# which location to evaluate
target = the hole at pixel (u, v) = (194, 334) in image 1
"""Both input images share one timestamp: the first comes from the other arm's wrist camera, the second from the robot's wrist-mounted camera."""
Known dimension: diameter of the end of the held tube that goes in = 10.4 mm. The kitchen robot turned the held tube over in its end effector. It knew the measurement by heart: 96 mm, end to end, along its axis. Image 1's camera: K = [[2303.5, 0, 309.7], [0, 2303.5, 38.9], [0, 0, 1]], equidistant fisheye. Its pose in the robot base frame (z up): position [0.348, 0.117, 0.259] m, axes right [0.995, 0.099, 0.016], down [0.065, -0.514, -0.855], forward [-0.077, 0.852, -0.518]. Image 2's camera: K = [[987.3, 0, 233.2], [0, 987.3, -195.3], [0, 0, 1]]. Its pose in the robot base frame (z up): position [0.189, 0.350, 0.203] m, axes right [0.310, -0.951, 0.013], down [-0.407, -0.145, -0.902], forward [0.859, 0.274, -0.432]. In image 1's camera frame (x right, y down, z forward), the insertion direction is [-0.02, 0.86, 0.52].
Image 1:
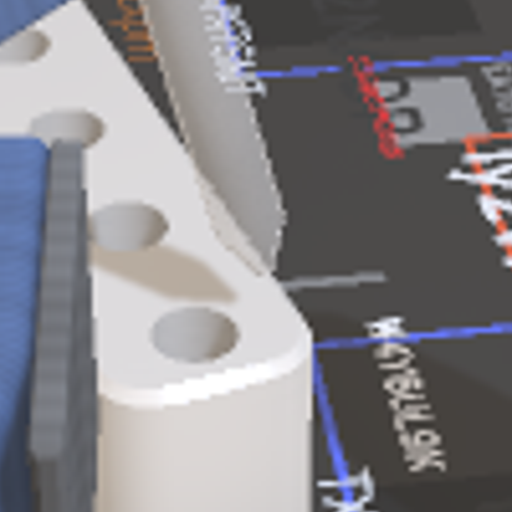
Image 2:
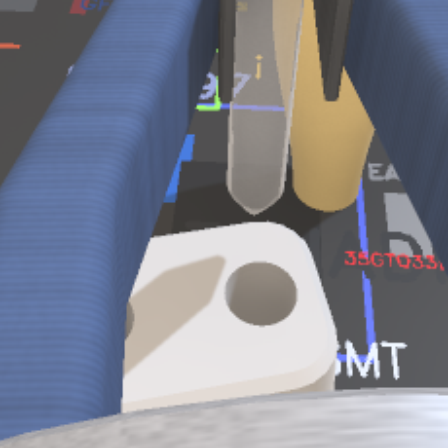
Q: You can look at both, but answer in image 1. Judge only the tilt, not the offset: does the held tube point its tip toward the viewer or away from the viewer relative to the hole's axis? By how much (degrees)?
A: away, 3°
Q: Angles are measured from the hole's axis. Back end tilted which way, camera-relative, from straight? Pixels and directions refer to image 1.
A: Toward the camera.
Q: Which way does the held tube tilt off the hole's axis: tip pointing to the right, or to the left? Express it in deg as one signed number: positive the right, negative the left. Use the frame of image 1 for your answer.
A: 14
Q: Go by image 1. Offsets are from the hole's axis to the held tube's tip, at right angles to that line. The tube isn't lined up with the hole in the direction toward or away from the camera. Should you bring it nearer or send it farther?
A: Nearer
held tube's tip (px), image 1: (264, 270)
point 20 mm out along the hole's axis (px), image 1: (192, 225)
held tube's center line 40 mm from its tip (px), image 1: (196, 53)
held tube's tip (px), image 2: (253, 208)
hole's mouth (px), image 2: (260, 292)
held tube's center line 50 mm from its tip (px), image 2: (265, 43)
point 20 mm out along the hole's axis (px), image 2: (263, 212)
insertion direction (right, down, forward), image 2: [-0.01, 0.90, 0.43]
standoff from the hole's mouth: 9.3 mm
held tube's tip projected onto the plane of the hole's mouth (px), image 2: (252, 243)
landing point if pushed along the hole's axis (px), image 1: (263, 320)
